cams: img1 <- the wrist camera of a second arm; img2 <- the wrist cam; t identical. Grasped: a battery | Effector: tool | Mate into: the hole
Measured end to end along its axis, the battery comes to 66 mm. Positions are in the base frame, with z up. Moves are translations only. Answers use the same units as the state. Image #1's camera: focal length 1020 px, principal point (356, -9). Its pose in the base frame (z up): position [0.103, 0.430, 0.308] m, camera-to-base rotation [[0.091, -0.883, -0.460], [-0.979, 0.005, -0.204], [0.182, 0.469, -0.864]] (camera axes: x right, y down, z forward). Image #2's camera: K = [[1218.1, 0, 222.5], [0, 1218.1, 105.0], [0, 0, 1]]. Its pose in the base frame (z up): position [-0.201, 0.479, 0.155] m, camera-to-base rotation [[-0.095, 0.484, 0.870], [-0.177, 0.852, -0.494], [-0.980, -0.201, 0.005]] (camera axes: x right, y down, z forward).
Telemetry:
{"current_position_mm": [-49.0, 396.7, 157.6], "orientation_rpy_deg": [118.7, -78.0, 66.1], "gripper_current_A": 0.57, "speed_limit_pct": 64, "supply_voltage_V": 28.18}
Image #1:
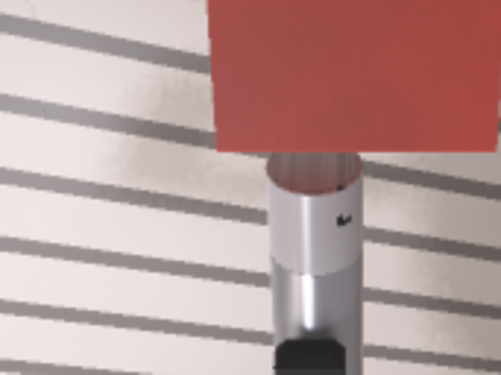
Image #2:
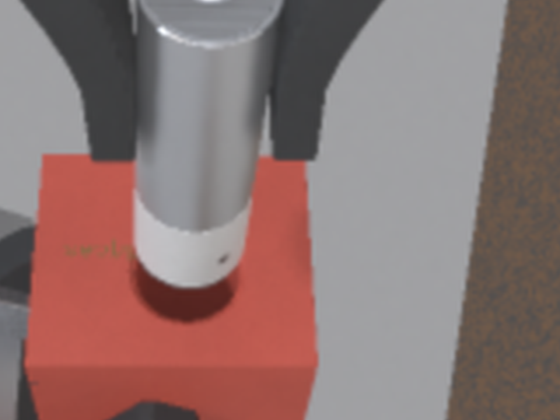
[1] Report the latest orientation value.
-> [118.7, -78.0, 66.1]
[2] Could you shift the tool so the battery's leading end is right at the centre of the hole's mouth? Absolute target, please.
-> [-27.7, 393.9, 156.9]
